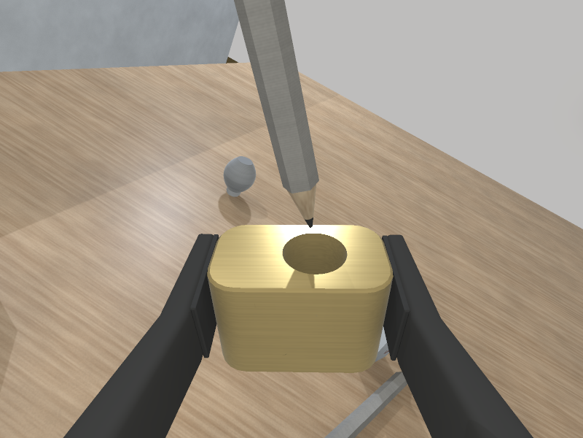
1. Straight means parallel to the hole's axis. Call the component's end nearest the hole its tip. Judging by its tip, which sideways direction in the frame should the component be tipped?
Left

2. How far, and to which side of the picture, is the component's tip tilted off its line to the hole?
11.4° to the right

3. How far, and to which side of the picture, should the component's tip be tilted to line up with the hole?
11.4° to the left

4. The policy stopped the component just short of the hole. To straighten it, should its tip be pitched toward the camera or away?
Its tip should be pitched toward the camera.

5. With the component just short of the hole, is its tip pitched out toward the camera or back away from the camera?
Back away from the camera

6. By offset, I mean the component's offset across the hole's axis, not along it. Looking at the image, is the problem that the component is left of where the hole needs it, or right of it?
It's left of it.

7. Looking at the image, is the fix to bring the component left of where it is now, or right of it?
The fix is to bring it right.

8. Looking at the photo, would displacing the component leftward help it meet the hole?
No

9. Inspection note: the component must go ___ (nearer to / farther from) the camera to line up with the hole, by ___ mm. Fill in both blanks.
Nearer to, 9 mm
